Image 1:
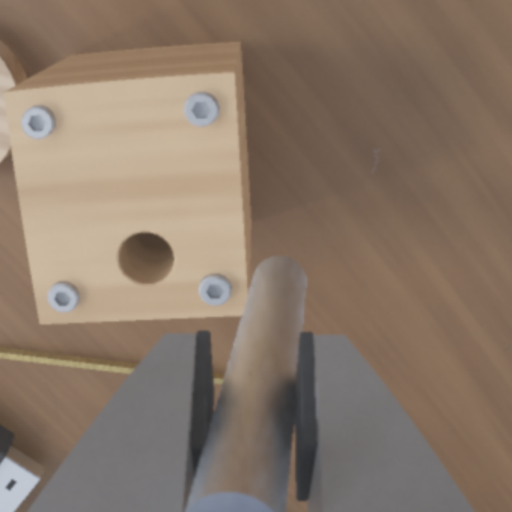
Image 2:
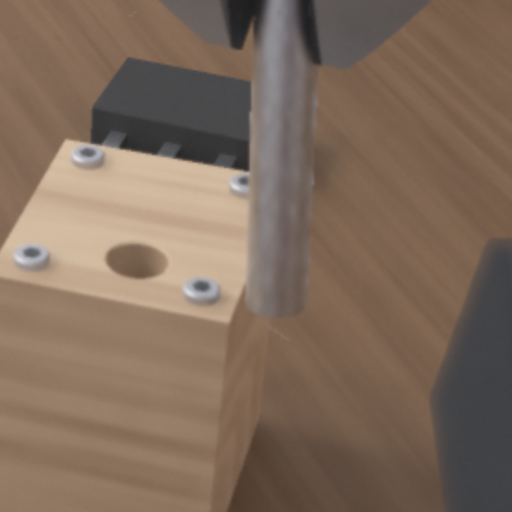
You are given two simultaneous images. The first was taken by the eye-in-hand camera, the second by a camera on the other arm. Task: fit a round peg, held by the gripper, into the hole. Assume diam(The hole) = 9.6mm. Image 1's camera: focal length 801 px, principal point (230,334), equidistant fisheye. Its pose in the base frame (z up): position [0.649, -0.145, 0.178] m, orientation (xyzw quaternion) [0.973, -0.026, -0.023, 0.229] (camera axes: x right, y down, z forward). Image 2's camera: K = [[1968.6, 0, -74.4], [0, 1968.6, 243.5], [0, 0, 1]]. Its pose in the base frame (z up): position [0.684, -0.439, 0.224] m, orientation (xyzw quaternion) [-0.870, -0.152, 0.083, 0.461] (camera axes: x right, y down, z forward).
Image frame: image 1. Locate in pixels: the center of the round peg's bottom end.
(279,281)
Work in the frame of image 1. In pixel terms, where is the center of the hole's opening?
(146,258)
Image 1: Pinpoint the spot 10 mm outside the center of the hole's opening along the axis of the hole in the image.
(138,281)
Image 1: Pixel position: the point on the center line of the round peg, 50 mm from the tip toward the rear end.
(254,418)
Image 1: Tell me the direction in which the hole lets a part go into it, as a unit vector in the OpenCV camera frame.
[0.03, -0.45, 0.89]
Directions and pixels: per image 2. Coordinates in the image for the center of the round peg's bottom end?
(276,302)
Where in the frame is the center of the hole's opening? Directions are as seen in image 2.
(137,259)
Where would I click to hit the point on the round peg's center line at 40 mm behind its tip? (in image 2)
(285,54)
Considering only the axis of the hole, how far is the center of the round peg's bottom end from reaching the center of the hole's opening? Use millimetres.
0.7 mm
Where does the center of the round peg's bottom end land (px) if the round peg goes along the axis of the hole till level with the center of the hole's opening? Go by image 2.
(275,306)
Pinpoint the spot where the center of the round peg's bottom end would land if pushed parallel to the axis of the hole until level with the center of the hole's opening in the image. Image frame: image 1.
(279,279)
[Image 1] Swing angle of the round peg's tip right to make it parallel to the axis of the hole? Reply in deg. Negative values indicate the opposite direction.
-5
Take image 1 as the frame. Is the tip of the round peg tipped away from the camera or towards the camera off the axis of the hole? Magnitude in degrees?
Away, 4 degrees
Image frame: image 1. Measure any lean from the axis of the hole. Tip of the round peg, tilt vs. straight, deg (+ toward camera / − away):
-4°
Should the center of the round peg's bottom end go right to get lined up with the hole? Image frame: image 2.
No
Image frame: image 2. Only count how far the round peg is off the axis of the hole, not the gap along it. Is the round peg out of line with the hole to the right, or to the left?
right
